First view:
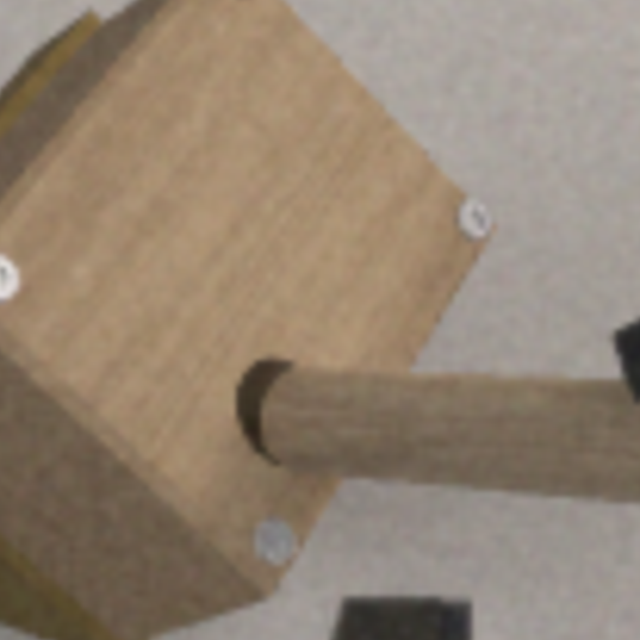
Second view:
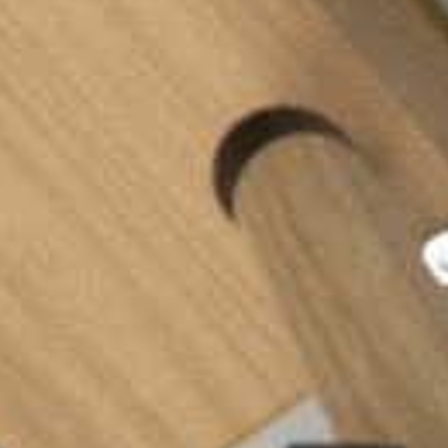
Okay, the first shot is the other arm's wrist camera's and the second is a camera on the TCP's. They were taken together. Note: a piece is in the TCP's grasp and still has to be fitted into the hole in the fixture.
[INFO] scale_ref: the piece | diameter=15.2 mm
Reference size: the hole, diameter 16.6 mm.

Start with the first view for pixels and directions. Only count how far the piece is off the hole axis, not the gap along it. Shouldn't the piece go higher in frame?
Yes
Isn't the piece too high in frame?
No
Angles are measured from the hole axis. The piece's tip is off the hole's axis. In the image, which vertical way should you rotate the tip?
Down
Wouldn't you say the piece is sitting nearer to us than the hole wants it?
Yes
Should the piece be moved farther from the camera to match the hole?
Yes
